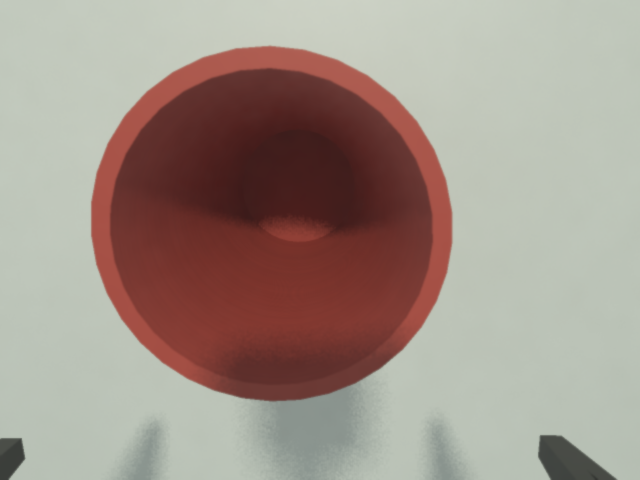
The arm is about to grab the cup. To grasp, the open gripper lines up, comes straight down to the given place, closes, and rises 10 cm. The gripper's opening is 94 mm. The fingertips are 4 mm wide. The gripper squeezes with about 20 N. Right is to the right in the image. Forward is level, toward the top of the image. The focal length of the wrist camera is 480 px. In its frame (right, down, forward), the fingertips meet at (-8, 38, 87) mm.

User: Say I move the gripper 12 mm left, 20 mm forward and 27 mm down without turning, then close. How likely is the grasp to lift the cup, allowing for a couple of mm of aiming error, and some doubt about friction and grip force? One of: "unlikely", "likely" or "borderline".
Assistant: borderline
